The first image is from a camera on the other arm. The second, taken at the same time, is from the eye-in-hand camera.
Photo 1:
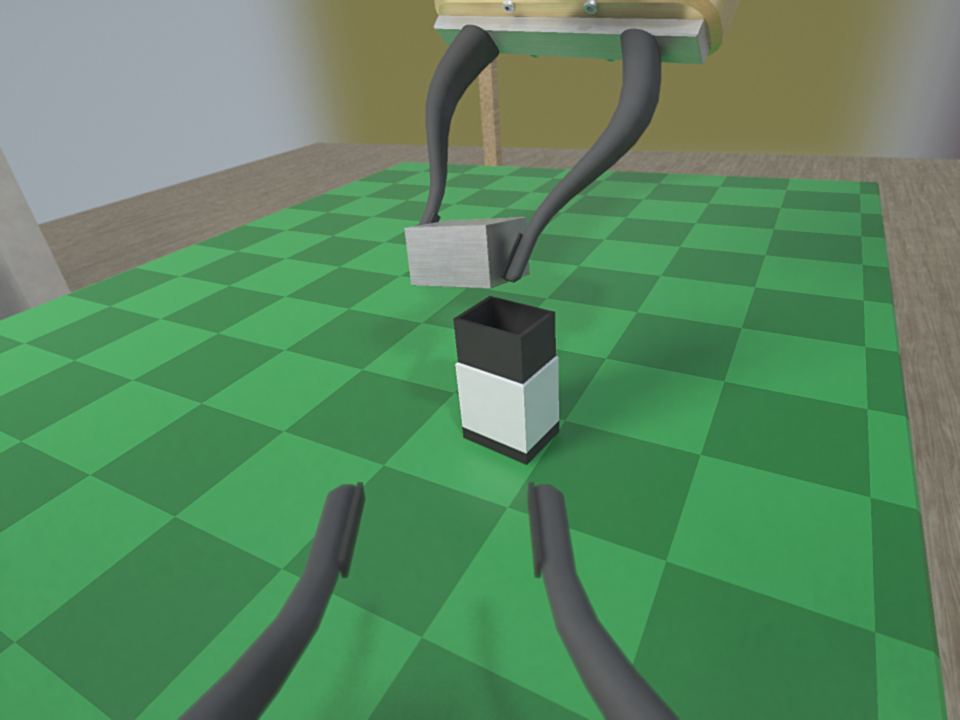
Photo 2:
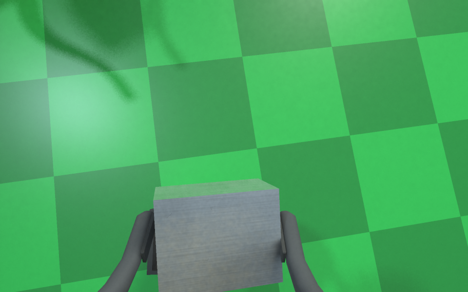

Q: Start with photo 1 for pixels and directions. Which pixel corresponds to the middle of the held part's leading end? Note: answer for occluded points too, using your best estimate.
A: (470, 280)
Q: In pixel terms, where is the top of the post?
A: (504, 315)
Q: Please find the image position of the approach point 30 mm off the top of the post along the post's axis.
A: (499, 241)
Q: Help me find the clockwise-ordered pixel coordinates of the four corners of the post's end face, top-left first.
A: (452, 318), (489, 295), (555, 311), (520, 337)
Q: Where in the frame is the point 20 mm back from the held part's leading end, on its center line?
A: (466, 226)
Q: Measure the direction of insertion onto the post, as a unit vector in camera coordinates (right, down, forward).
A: [0.08, 0.86, 0.51]
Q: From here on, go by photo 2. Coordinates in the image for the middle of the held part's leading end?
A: (210, 222)
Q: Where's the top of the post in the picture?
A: (190, 241)
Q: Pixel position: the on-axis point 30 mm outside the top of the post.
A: (183, 256)
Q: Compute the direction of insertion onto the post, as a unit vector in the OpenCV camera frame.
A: [-0.07, 0.15, 0.99]
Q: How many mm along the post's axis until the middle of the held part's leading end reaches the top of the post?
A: 16.6 mm
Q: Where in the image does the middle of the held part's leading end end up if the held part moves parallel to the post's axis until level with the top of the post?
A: (210, 218)
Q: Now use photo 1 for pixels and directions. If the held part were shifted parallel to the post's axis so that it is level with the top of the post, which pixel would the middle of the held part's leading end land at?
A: (474, 319)
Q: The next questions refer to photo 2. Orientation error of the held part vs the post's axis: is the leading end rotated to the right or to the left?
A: left
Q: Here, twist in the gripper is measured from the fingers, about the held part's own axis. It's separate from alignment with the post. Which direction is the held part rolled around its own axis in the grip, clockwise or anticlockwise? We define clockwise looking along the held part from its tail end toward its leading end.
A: anticlockwise
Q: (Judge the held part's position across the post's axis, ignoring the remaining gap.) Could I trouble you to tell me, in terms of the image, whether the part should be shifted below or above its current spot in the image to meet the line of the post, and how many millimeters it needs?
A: Below, 8.8 mm
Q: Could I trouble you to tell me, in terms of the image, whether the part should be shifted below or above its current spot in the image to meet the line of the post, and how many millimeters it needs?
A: Below, 8.8 mm
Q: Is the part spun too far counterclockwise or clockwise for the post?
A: Counterclockwise
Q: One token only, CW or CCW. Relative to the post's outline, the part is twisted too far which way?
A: CCW
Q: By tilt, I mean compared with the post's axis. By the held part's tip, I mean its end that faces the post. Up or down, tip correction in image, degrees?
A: Down 10°
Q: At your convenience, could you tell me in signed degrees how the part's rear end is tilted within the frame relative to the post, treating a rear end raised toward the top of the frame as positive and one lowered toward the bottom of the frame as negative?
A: -10°
